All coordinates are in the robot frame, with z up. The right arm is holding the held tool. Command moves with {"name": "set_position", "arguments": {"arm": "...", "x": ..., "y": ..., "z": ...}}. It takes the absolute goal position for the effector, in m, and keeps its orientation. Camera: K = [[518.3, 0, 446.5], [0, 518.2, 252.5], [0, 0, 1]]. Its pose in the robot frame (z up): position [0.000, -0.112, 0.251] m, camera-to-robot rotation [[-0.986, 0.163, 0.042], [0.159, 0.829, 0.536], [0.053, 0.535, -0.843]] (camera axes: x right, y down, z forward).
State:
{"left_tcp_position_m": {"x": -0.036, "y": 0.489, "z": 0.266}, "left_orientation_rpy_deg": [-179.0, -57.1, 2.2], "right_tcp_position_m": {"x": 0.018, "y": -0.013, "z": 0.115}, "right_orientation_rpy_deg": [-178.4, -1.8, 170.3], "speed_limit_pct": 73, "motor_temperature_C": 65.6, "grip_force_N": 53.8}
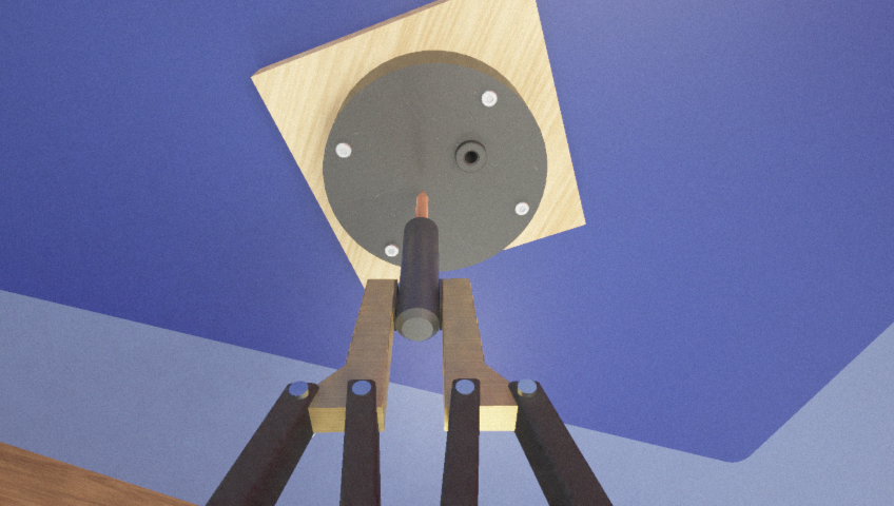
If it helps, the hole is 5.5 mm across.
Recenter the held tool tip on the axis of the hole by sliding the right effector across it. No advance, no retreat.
{"name": "set_position", "arguments": {"arm": "right", "x": -0.005, "y": -0.024, "z": 0.115}}
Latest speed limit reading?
73%
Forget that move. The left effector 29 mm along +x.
{"name": "set_position", "arguments": {"arm": "left", "x": -0.007, "y": 0.489, "z": 0.266}}
